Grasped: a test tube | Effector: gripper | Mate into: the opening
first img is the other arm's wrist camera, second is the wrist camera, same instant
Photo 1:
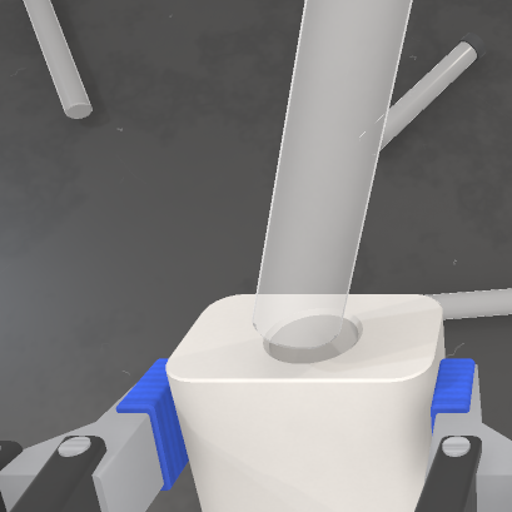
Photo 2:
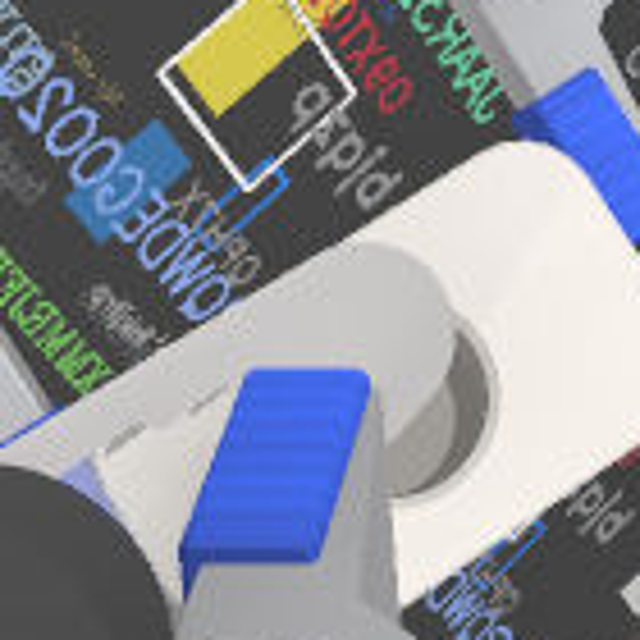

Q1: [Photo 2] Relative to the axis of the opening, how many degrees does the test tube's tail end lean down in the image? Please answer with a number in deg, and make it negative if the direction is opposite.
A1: 12
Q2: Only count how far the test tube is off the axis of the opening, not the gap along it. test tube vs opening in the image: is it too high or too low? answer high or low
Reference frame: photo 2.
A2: high
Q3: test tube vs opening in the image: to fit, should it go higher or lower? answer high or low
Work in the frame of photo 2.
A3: low
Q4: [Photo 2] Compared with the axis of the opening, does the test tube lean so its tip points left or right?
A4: right
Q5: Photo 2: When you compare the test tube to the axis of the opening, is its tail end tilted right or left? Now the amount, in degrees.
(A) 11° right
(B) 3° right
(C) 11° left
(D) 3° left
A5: C
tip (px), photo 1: (296, 327)
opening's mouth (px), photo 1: (313, 334)
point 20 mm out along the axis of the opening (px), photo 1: (300, 244)
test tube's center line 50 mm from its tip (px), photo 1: (346, 67)
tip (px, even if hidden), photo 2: (365, 332)
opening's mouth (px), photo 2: (392, 399)
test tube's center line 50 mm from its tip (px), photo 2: (239, 439)
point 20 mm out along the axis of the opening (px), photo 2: (401, 390)
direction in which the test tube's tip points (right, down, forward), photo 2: [0.00, 0.02, 1.00]
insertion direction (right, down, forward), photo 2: [-0.19, 0.22, 0.96]
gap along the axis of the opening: 6 mm
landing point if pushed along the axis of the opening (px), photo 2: (364, 336)
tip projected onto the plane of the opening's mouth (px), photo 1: (300, 352)
